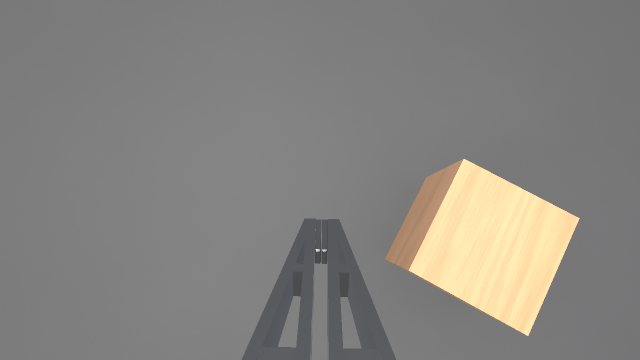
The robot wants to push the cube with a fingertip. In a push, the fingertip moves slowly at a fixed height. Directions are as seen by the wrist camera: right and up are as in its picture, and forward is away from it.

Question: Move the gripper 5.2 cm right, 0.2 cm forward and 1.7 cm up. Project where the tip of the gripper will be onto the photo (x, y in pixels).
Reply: (473, 174)

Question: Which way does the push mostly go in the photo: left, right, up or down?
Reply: right

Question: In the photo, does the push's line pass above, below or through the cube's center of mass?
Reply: Above it

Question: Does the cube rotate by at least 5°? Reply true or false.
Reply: true
